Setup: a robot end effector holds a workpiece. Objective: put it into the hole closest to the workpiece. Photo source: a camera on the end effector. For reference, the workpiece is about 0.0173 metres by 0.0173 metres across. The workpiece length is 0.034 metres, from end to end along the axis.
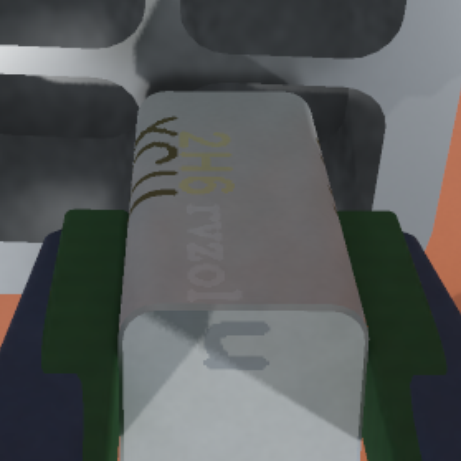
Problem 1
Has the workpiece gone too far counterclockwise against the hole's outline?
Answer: Yes
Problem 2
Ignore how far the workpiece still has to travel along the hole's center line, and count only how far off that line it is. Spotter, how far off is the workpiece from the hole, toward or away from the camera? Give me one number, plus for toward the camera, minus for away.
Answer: +3 mm
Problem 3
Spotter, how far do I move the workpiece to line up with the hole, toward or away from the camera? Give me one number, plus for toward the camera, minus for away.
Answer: -3 mm
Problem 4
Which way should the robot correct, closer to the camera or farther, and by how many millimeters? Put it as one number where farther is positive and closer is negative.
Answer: +3 mm
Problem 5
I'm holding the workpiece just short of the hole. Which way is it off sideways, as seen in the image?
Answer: Left.
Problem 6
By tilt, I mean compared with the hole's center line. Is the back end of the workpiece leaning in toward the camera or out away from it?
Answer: toward
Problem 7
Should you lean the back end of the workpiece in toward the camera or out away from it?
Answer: away
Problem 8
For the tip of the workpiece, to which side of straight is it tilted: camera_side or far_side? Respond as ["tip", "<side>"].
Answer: ["tip", "far_side"]
